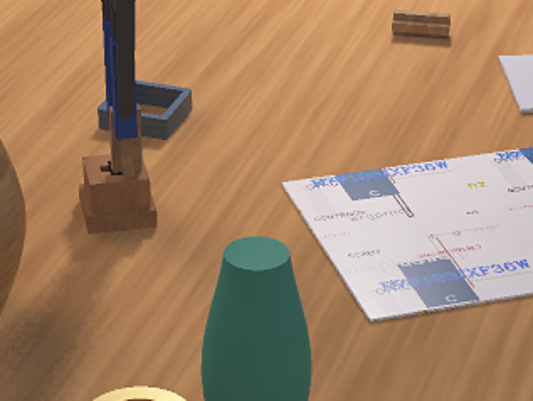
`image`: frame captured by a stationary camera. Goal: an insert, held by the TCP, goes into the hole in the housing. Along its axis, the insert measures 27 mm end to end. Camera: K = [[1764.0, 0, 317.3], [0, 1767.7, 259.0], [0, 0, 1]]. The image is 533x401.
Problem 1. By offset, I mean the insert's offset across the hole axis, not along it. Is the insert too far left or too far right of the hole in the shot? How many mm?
Right, 4 mm
